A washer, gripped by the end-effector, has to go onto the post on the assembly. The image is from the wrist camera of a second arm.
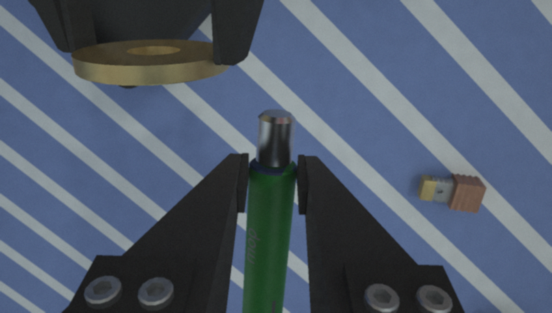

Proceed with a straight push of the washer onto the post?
Not yet. Tilt the washer's rear end 3.3° right, pivoting on its leading end. Shift the washer 34.1 mm right. Then push it straight on.
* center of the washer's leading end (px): (155, 67)
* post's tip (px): (277, 113)
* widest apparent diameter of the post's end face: 28 px
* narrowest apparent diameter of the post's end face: 8 px
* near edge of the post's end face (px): (279, 117)
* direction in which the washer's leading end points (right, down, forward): [-0.02, 0.91, 0.42]
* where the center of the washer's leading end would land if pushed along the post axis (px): (158, 109)
